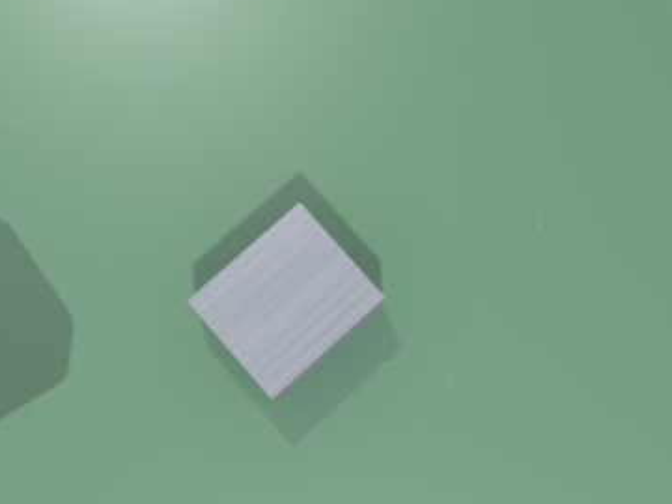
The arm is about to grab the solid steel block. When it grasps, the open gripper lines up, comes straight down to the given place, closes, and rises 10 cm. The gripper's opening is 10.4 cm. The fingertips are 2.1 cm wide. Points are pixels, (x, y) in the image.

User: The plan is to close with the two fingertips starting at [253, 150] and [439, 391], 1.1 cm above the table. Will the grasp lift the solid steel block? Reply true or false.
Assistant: true
